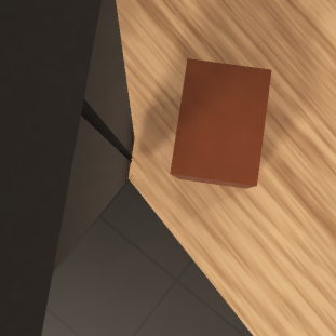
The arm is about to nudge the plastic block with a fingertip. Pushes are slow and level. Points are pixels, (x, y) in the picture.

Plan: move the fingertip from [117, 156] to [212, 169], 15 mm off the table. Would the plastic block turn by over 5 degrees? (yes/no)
yes
